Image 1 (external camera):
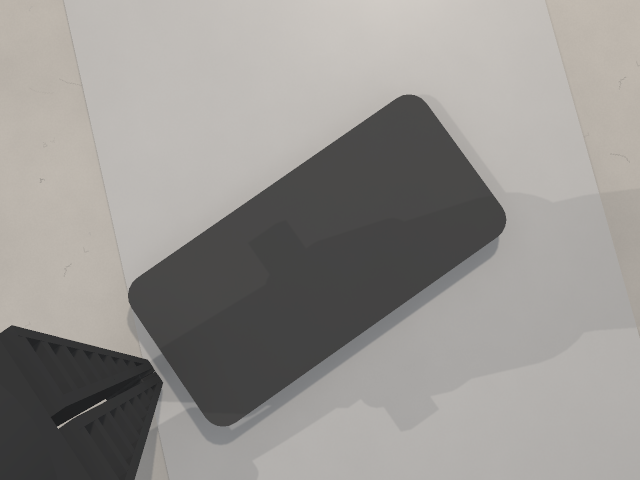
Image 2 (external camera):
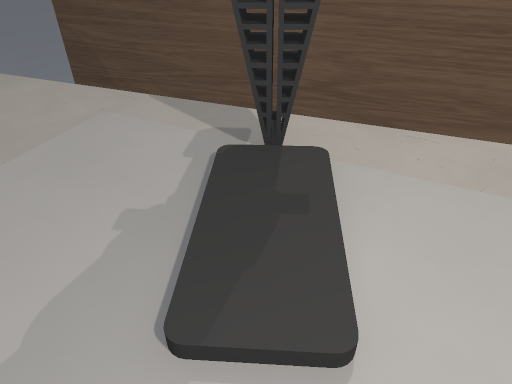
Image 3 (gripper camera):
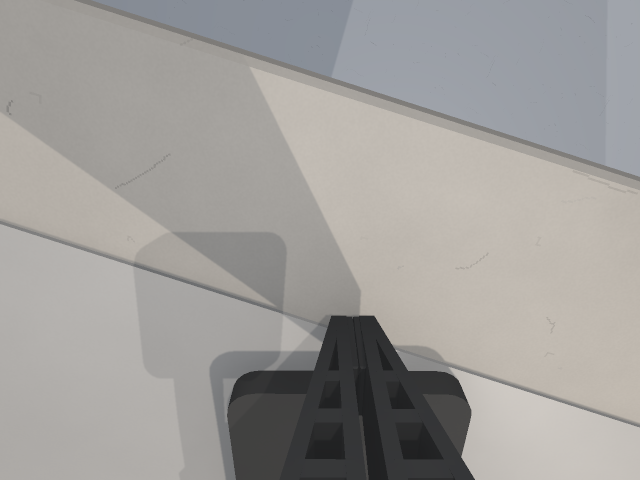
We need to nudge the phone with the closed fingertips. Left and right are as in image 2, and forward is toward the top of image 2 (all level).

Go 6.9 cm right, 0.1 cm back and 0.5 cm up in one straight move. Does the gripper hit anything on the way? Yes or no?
No
